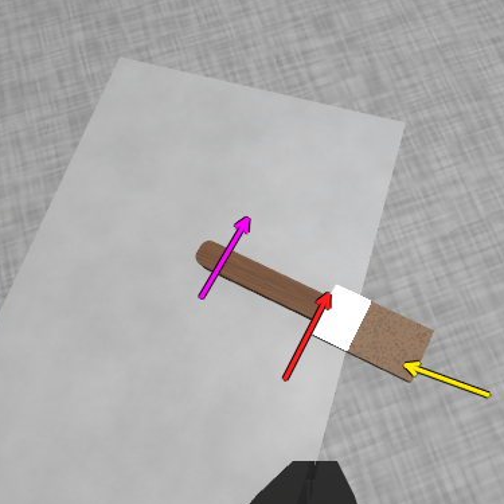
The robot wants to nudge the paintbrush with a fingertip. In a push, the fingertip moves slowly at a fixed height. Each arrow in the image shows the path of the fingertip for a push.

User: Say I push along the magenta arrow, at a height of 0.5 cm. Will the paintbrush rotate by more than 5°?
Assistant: Yes
